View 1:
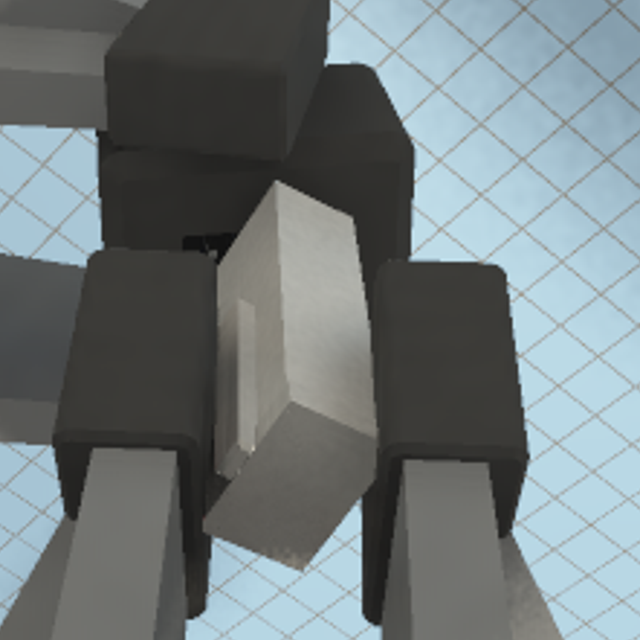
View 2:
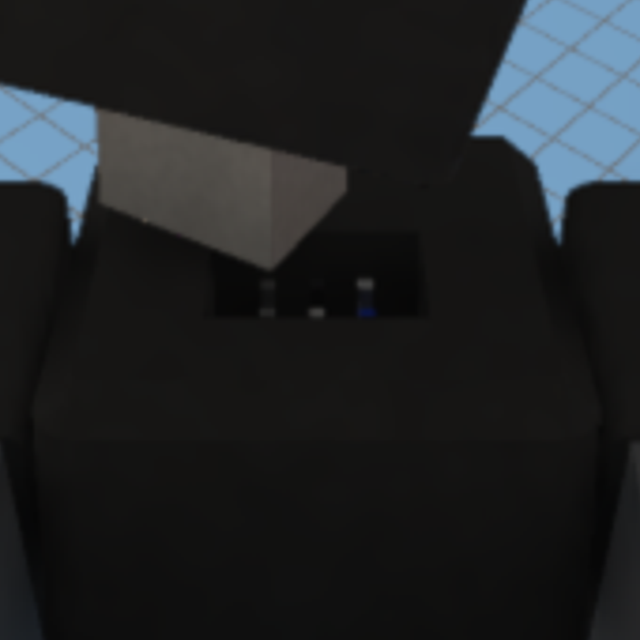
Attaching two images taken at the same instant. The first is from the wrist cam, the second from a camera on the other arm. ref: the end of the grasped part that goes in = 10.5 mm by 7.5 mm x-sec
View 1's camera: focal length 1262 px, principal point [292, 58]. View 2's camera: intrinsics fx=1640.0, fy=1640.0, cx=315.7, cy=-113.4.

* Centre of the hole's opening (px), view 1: [229, 286]
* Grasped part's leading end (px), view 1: [282, 244]
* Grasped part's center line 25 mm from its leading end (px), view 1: [294, 451]
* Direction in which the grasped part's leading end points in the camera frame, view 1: [-0.04, -0.42, 0.91]
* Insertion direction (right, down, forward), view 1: [-0.16, -0.41, 0.90]
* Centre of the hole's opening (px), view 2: [316, 272]
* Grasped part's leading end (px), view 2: [224, 201]
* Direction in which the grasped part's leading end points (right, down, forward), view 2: [-0.01, 0.90, 0.44]
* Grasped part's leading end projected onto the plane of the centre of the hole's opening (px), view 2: [224, 227]
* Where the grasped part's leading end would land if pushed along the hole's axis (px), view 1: [279, 234]
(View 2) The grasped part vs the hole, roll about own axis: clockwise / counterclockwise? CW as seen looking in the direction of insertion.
Clockwise
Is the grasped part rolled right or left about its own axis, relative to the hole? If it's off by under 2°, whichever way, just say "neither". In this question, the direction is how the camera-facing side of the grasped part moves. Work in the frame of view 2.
Left
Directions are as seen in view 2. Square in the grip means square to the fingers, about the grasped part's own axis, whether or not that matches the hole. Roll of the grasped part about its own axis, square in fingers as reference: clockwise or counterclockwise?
Clockwise
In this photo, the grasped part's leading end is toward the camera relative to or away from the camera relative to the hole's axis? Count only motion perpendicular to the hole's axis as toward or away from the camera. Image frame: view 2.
Away
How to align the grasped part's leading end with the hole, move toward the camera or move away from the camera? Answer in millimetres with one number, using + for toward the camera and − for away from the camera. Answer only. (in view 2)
5
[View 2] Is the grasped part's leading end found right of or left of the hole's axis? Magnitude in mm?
Left, 5 mm
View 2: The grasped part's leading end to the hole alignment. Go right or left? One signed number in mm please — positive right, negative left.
5
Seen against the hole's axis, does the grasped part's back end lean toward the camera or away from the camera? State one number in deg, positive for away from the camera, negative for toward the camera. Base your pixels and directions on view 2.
-7
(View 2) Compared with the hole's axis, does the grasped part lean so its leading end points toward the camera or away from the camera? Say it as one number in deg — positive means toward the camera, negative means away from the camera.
-7
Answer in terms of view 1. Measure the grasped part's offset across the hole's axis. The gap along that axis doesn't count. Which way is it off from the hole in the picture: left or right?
Right
